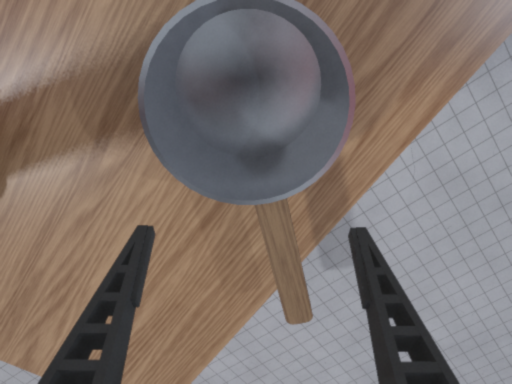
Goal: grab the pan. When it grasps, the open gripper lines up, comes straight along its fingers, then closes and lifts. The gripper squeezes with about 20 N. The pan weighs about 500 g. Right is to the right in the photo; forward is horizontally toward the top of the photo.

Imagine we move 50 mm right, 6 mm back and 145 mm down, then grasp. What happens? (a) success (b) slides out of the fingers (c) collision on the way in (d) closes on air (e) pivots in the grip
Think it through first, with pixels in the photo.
Open fingertips: (280, 119) and (375, 120)
Their height above the table: 38 mm
Way in: clear.
The fingers overlap it by 26 mm from their tips.
Width at the pads: 5 mm
Once gripped, the pads press on it about 15° from head-on.
Weight: about 500 g
Center of mass: (250, 106)
That's more twist than the pads can resist.
Answer: e

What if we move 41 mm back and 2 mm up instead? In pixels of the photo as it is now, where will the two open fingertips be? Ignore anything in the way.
(166, 326) and (338, 328)

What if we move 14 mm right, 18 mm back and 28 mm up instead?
(190, 338) and (413, 340)

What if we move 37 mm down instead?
(175, 181) and (330, 182)
